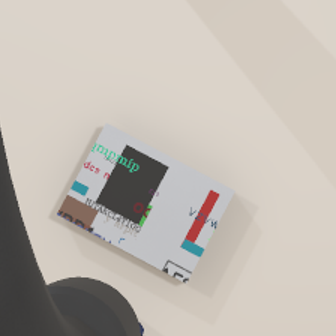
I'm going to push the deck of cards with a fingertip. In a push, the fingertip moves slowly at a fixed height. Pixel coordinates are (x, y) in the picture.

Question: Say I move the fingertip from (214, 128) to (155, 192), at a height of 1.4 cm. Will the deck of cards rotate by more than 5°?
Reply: No.
